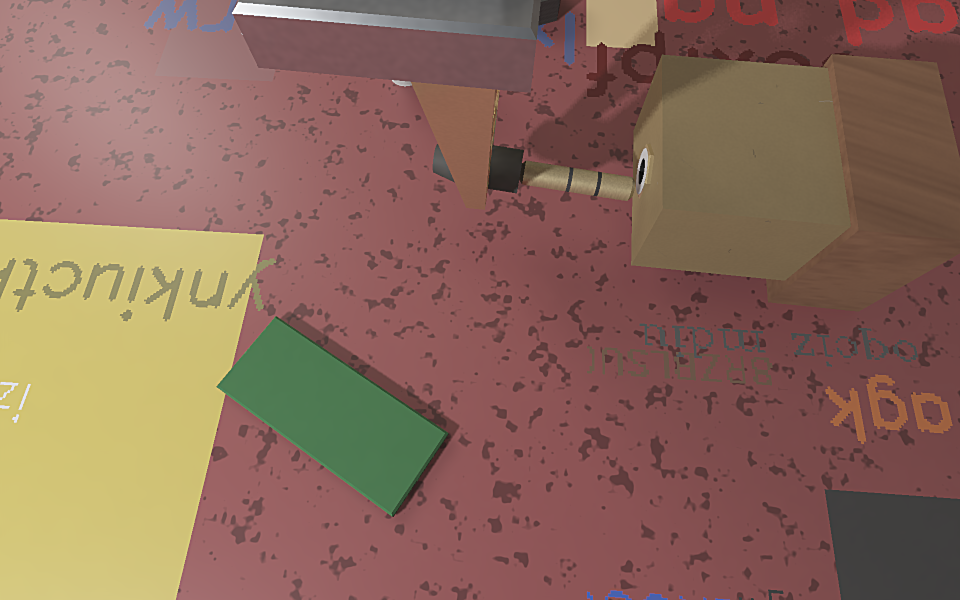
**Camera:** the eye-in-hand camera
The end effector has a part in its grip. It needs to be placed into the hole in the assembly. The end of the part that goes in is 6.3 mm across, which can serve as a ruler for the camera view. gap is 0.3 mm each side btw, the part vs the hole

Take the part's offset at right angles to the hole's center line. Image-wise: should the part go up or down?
Up
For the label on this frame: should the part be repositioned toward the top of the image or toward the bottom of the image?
Top
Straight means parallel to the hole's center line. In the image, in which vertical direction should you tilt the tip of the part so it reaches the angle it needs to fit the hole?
Up
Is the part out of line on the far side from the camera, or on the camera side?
On the camera side, 2.1 mm.
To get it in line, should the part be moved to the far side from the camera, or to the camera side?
To the far side from the camera, 2.1 mm.
